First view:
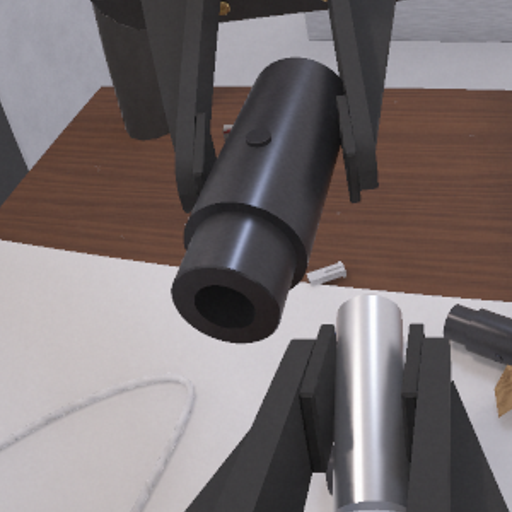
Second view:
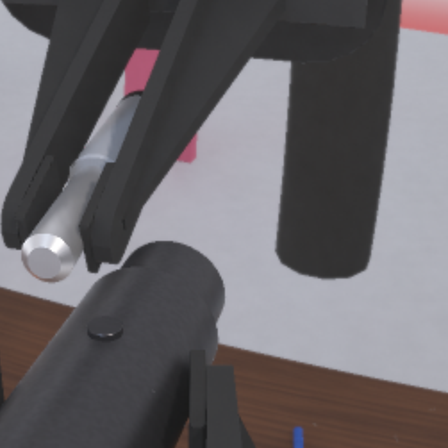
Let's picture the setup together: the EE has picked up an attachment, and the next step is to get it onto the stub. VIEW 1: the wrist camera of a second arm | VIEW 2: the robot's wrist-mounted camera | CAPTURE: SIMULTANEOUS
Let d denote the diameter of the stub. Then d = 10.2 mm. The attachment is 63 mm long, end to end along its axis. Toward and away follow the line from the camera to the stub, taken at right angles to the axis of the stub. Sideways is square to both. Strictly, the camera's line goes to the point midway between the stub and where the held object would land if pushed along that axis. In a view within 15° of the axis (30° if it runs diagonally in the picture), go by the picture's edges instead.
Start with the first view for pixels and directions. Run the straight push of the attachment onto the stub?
No. Tilt the attachment's rear end 8 deg to the left, pivoting on its leading end. Shift the attachment 23.2 mm to the right and 6.4 mm toward the viewer. Then guide it straight on.
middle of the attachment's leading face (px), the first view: (224,307)
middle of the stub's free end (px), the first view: (369,307)
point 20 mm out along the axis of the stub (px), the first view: (369,222)
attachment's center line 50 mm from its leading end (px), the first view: (288,133)
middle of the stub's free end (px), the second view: (44,263)
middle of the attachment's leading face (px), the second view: (172,288)
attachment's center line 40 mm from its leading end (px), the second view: (86,435)
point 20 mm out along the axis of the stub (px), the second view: (7,320)
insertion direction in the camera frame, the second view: [0.16, -0.34, 0.93]
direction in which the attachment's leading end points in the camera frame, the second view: [0.29, -0.35, 0.89]
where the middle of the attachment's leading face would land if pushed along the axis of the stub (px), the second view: (174,281)
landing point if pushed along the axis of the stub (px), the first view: (222,319)
